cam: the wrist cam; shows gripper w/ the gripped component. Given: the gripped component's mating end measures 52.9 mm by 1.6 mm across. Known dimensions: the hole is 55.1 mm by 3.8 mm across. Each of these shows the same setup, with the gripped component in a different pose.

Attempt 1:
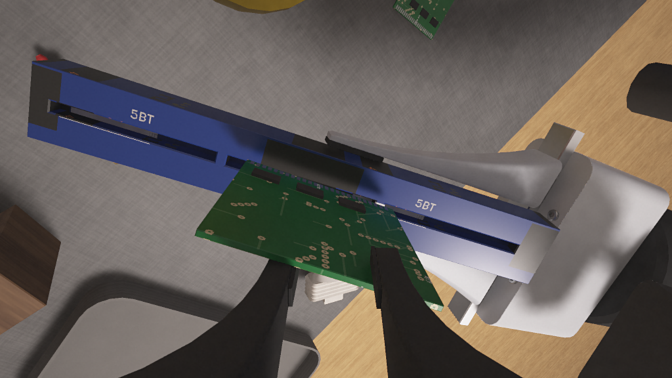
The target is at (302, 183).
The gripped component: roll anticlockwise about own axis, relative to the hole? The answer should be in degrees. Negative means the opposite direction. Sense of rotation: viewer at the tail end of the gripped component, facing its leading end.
-2
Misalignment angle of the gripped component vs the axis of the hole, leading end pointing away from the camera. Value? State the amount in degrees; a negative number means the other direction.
3
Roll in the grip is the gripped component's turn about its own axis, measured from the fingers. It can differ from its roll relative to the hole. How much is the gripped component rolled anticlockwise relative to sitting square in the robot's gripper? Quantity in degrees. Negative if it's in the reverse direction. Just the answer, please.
-19
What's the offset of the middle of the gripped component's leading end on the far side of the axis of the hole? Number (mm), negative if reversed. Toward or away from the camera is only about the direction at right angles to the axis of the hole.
-1.5
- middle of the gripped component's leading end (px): (321, 186)
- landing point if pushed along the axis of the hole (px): (321, 181)

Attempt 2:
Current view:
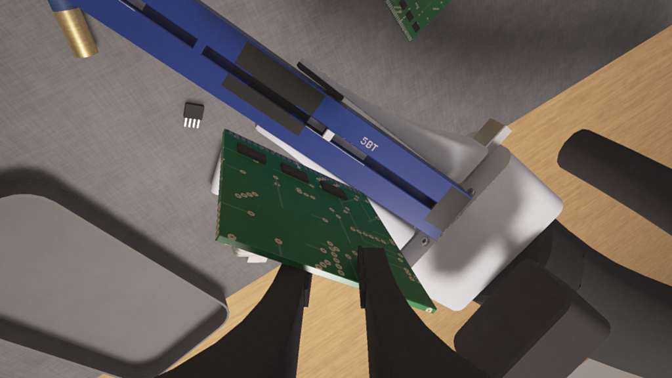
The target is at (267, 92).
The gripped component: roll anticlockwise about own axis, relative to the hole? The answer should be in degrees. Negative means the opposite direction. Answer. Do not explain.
5
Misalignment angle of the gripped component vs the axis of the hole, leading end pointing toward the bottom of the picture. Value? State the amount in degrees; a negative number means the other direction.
-6
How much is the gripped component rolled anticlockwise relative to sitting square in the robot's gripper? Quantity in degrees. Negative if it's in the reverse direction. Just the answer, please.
-31
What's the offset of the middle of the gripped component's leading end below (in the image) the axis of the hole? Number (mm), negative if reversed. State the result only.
19.7
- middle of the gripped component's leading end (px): (299, 165)
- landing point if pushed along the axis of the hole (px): (301, 141)

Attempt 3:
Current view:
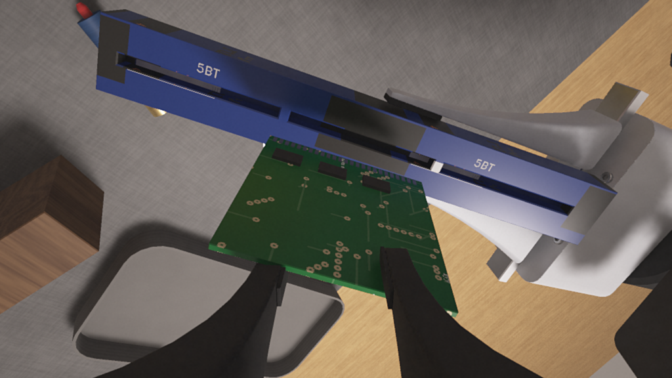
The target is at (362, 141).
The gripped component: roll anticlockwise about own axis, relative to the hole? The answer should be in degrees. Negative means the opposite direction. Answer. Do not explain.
2
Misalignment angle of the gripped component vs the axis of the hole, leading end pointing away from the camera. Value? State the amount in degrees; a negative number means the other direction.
-1
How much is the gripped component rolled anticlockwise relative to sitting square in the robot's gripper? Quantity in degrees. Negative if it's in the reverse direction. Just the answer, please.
-16
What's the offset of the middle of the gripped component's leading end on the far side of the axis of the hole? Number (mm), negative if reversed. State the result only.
1.9
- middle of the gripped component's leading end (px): (346, 160)
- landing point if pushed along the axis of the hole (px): (346, 147)

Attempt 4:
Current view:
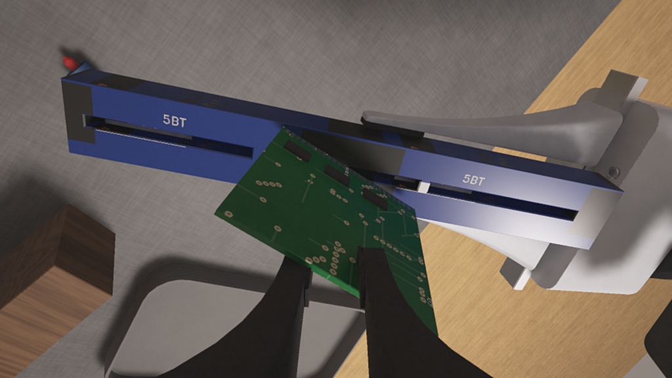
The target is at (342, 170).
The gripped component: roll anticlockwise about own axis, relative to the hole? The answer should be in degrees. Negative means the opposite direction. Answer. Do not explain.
-20
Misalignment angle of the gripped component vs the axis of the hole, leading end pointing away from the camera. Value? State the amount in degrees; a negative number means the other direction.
3
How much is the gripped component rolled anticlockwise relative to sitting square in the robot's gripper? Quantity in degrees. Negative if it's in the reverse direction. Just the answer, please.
-31
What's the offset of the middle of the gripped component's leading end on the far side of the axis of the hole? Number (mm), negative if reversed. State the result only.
-1.1
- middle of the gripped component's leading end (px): (349, 170)
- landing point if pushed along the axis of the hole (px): (349, 167)

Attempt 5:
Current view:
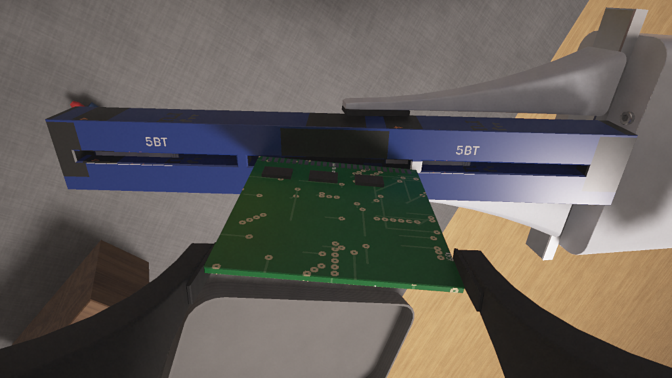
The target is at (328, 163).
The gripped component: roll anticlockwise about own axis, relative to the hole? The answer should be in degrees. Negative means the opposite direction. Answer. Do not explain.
-4
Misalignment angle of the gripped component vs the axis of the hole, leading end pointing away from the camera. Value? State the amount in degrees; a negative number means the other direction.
0
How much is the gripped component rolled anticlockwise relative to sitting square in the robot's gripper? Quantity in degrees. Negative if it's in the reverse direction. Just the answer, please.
-4
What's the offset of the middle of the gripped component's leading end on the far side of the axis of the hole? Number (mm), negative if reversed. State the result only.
0.1
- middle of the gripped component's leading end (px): (338, 164)
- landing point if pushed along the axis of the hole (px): (338, 164)

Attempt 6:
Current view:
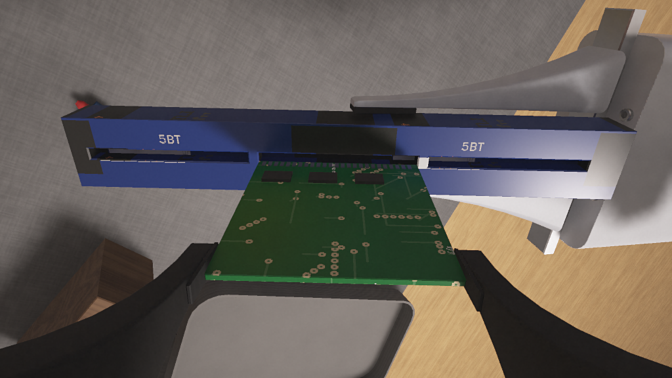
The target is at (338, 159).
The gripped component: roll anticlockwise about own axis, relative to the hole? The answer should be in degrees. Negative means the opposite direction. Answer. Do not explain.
0
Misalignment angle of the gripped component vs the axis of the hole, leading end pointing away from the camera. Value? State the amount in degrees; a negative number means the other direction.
0
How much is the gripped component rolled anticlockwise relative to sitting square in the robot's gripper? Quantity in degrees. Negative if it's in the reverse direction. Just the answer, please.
0
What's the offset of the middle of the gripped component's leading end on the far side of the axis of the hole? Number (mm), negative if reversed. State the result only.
0.0
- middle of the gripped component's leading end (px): (338, 164)
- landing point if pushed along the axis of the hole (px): (338, 159)

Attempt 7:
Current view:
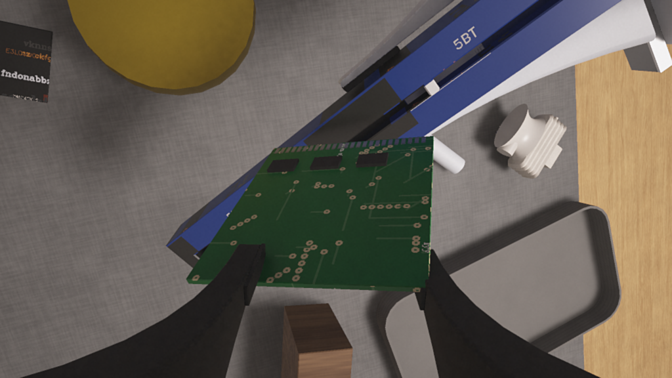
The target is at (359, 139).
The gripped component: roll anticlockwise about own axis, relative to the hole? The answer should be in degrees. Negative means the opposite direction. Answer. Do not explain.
-29
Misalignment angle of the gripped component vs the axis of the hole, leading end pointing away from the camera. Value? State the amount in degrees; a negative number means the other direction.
-8
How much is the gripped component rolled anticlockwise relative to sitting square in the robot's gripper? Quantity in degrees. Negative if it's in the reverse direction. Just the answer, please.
13
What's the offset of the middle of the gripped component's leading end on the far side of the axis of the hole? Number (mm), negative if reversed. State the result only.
-2.7
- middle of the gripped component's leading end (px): (349, 144)
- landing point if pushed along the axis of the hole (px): (350, 132)

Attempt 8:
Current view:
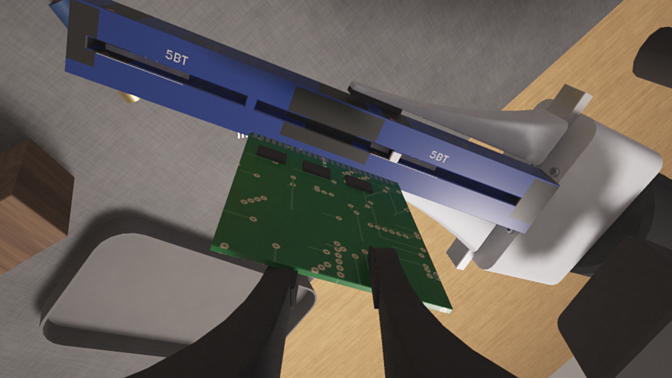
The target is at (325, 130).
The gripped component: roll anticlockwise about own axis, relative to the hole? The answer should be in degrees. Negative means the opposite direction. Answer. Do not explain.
-1
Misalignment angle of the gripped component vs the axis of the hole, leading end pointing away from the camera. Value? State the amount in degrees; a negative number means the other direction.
-1
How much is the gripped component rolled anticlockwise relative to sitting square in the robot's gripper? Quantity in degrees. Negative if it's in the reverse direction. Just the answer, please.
-21
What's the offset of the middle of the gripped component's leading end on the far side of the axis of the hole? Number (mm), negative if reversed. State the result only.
2.8
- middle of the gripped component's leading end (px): (326, 160)
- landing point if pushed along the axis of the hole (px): (326, 137)
